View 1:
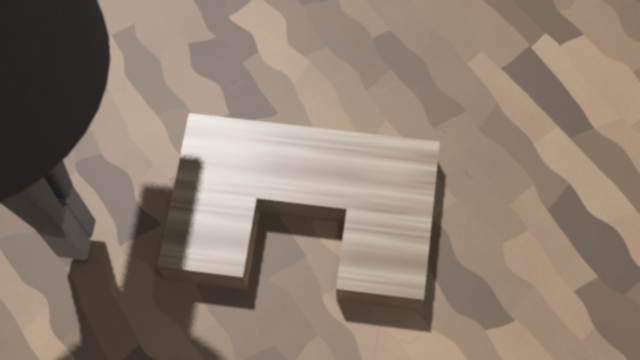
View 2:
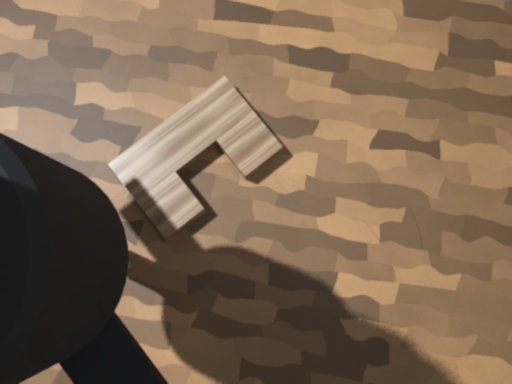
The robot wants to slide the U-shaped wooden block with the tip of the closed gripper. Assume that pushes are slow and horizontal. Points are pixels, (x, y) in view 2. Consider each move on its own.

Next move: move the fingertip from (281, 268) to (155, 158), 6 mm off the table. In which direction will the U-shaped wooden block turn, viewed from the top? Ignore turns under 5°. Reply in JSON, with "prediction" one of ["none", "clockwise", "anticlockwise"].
{"prediction": "clockwise"}

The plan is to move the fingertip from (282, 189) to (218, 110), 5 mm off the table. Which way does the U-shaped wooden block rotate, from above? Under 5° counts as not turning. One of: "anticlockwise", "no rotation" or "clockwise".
anticlockwise

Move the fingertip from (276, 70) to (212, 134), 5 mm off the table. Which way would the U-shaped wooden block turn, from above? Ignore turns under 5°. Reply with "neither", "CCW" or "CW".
neither
